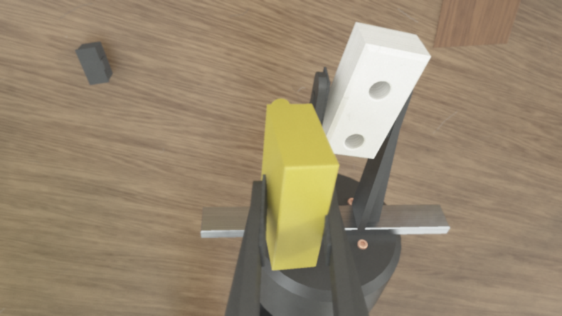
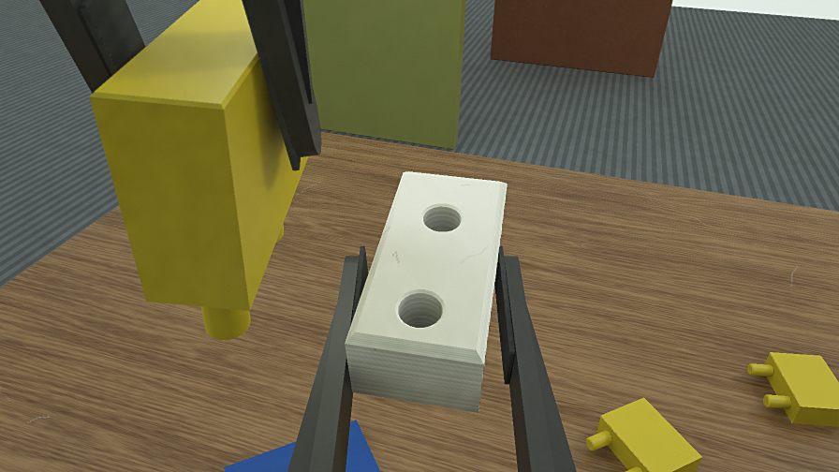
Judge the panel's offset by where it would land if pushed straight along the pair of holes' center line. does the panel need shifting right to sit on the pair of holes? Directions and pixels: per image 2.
yes
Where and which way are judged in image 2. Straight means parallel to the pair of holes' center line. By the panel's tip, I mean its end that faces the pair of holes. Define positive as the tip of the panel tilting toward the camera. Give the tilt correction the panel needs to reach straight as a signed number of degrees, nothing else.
-4.4
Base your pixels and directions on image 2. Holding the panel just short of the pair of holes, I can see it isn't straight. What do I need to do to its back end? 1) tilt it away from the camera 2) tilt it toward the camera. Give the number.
2
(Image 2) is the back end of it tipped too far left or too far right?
right
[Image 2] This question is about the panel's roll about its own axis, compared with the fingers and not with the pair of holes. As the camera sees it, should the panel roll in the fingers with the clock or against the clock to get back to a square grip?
against the clock
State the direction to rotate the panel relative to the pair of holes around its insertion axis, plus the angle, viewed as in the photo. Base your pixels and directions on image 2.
clockwise, 8.1°
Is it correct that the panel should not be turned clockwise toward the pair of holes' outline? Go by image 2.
No
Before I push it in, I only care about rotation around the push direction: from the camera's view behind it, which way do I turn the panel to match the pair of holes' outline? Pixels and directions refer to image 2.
Clockwise
